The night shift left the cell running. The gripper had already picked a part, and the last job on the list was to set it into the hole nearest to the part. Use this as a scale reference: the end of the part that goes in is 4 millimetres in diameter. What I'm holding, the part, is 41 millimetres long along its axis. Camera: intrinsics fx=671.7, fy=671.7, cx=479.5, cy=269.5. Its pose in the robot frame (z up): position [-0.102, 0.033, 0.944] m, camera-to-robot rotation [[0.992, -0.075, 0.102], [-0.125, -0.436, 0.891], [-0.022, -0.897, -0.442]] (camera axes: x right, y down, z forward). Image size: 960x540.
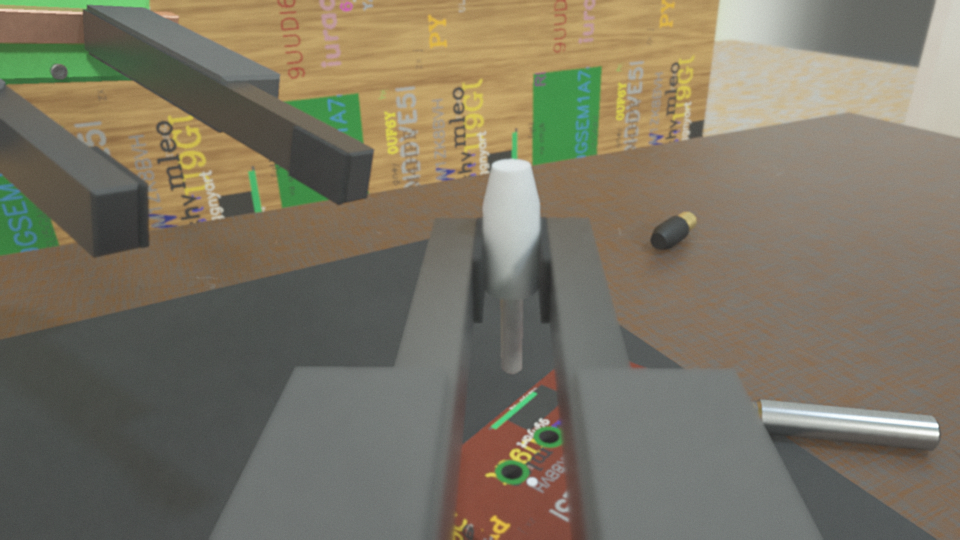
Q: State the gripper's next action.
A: It's lined up and straight, so slide it straight in.
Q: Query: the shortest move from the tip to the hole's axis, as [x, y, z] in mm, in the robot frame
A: [0.0, 0.0, 0.0]
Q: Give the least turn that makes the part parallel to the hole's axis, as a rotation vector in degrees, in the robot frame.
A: [0, 0, 0]
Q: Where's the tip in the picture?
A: (511, 369)
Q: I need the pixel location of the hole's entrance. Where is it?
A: (512, 471)
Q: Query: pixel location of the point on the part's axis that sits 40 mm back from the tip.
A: (511, 170)
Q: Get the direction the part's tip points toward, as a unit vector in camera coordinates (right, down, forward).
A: [0.02, 0.90, 0.44]
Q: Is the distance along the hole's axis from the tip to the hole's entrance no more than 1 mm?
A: No
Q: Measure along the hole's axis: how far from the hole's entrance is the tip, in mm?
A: 25.9 mm
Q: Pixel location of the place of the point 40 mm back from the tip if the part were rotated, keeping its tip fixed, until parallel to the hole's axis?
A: (511, 170)
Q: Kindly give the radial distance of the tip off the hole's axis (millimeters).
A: 0.0 mm
